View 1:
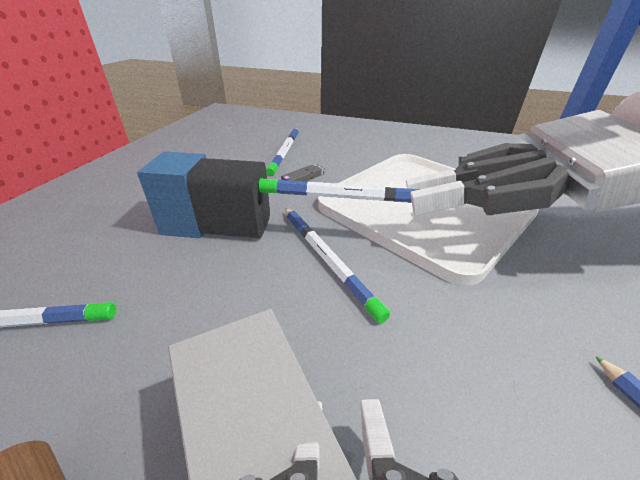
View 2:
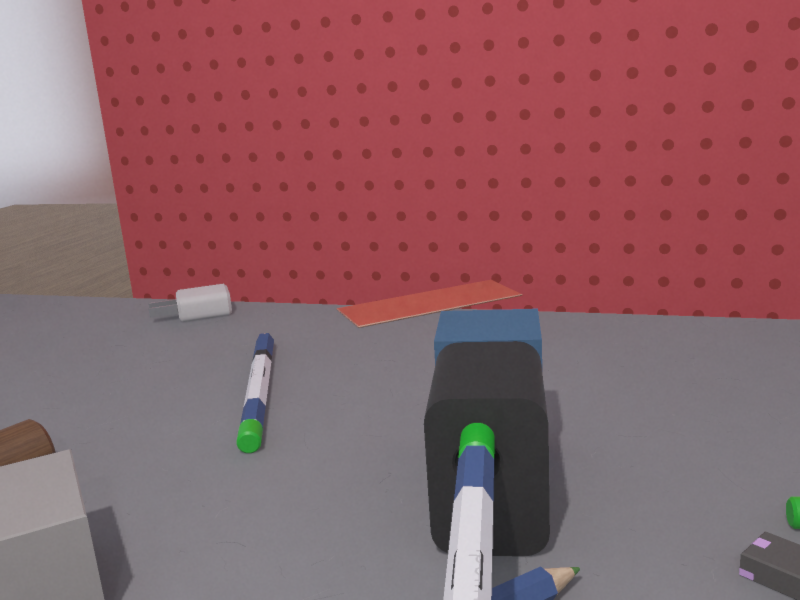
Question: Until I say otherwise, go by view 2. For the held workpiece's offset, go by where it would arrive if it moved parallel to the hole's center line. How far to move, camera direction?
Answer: 10 mm away from the camera.
